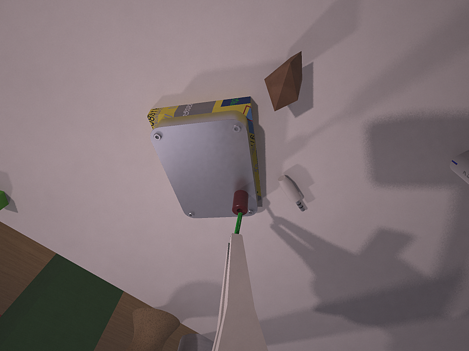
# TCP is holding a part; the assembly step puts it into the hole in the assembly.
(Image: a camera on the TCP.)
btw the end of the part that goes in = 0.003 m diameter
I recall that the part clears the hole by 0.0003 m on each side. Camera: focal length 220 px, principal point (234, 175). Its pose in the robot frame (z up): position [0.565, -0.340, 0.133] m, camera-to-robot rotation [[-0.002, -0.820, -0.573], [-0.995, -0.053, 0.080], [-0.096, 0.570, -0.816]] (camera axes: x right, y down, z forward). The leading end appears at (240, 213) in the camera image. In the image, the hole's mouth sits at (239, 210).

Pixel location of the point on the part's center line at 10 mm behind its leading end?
(237, 227)
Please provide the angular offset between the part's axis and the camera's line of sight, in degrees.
60.2°
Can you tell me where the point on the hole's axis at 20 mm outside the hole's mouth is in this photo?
(237, 236)
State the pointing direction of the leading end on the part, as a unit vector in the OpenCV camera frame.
[0.19, -0.75, 0.63]
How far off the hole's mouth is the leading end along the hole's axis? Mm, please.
2.1 mm
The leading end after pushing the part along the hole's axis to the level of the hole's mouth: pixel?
(240, 211)
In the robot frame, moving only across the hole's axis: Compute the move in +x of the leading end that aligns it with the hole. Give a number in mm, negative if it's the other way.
0.1
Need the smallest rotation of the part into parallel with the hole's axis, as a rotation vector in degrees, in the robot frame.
[6, 10, 1]
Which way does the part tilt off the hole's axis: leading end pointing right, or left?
Right
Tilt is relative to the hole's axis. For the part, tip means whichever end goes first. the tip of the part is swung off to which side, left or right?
right
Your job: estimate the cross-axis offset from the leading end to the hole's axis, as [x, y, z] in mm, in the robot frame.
[0.1, 0.6, 0.0]
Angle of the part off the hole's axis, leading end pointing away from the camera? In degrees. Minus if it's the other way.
-10.2
